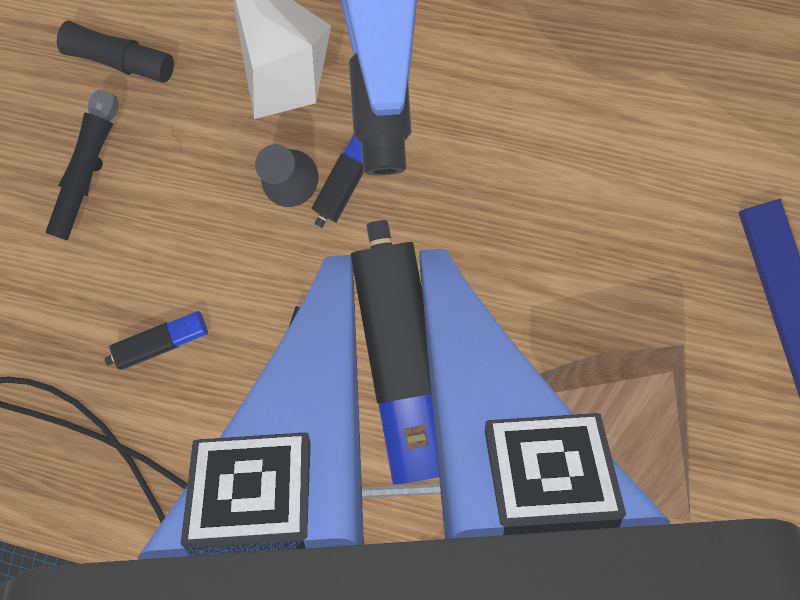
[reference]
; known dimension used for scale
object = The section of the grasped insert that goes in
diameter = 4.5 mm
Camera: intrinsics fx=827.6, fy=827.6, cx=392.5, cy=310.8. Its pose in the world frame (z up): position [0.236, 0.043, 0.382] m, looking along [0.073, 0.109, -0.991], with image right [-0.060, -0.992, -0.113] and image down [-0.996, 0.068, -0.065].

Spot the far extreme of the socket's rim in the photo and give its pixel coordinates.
(385, 173)
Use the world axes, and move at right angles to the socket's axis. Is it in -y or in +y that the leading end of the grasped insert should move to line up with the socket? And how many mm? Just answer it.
-y, 1.5 mm
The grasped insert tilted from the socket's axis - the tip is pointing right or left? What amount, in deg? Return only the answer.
left, 6°
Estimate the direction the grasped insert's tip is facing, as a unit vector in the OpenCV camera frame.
[-0.18, -0.98, 0.08]
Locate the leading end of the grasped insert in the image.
(377, 222)
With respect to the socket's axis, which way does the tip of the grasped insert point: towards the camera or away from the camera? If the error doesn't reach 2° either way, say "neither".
away
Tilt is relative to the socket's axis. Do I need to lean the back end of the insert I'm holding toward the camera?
No.
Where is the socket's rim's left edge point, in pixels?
(373, 172)
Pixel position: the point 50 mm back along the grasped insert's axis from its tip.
(423, 476)
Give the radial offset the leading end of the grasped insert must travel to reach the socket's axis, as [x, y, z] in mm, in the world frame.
[0.3, -1.5, -6.7]
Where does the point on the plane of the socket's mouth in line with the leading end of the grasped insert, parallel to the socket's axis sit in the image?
(373, 165)
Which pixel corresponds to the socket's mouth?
(385, 171)
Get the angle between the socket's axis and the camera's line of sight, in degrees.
79°
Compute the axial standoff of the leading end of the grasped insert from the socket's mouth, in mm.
11.3 mm
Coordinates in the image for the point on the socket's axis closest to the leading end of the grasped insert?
(388, 226)
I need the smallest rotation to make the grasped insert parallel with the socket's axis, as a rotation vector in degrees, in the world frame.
[0, -3, -7]
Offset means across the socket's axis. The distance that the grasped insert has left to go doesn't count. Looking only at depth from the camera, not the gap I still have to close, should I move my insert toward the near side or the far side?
Toward the far side.
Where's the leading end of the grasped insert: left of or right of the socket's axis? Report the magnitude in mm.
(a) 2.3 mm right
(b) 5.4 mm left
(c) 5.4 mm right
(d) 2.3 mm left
d
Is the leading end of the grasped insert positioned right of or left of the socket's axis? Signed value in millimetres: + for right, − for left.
-2.3
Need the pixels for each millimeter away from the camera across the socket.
0.9
